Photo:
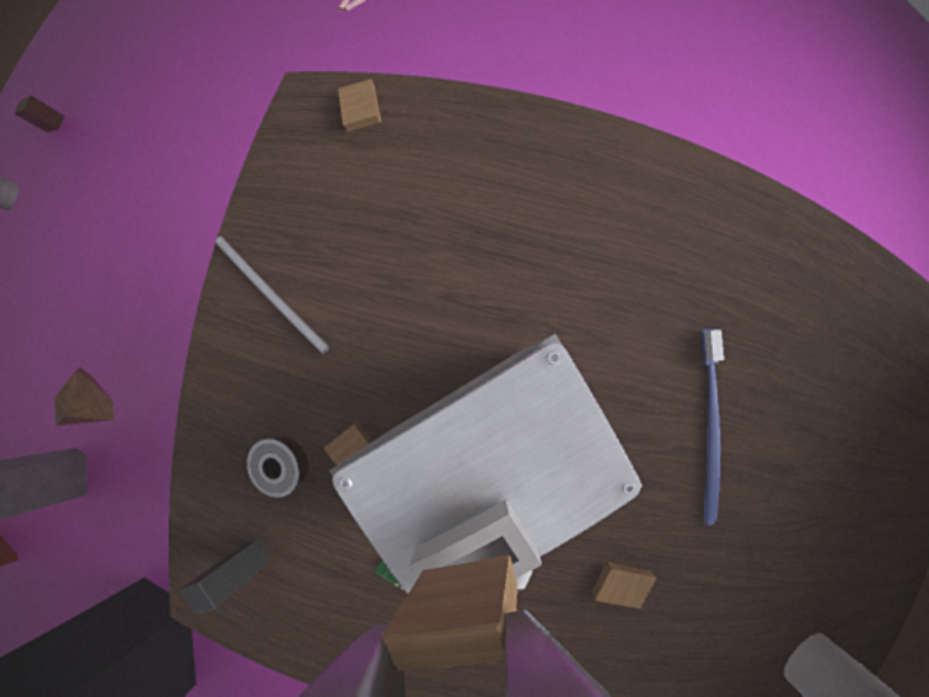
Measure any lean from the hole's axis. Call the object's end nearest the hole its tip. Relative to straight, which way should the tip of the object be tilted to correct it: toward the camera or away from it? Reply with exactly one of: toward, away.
toward

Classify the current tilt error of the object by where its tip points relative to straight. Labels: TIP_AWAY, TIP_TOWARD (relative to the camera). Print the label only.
TIP_AWAY

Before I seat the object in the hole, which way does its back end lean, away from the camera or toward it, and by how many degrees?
Toward the camera, by 2 degrees.

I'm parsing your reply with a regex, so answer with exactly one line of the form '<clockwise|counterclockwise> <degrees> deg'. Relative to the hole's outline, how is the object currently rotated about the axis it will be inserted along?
clockwise 16 deg

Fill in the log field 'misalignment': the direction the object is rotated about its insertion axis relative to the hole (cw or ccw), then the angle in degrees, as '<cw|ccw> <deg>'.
cw 16

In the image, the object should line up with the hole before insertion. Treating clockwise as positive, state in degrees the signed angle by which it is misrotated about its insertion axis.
+16°

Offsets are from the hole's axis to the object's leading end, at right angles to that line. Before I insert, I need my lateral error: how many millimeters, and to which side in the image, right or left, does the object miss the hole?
2 mm, left

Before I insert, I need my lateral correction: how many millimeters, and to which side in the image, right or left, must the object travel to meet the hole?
2 mm, right

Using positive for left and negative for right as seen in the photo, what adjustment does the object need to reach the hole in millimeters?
-2 mm

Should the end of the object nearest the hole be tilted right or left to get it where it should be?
left

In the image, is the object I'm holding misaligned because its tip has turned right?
Yes

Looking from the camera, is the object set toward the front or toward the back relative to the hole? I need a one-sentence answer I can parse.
It is set toward the front.
